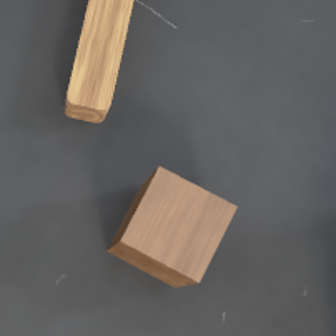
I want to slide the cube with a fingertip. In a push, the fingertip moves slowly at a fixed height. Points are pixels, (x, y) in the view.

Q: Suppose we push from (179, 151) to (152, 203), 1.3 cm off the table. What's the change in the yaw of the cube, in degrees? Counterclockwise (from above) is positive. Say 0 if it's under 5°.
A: 27
